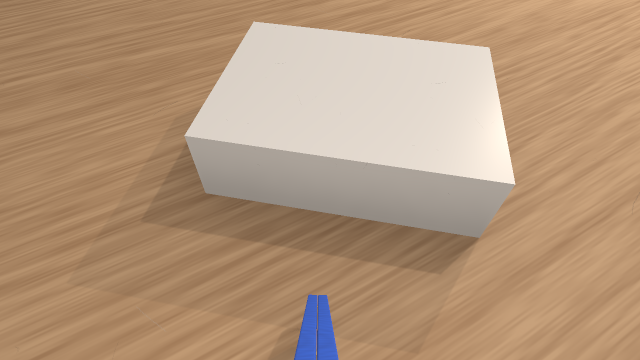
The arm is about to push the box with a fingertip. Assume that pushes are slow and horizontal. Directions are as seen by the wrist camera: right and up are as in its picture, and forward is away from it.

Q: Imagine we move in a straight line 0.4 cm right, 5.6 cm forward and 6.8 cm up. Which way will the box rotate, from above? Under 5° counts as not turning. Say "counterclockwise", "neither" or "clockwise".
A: clockwise
